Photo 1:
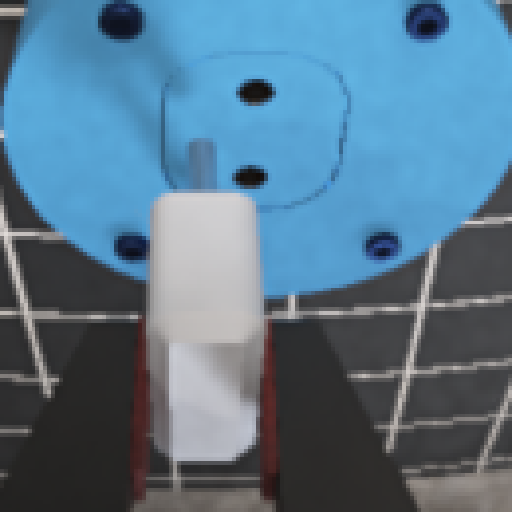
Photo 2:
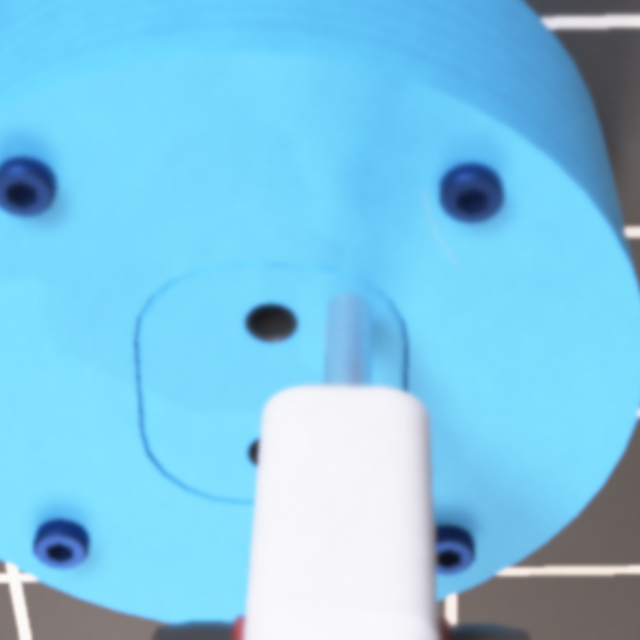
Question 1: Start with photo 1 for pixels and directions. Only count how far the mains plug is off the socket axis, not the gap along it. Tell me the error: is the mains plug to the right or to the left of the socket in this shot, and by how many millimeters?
To the left, 8.2 millimeters

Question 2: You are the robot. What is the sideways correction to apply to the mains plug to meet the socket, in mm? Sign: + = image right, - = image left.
+8.2 mm

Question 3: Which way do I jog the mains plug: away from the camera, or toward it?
toward

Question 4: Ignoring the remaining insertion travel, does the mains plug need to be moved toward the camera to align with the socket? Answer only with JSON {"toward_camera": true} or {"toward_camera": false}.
{"toward_camera": true}

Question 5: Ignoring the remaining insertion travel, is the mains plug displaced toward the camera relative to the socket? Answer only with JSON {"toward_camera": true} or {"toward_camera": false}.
{"toward_camera": false}
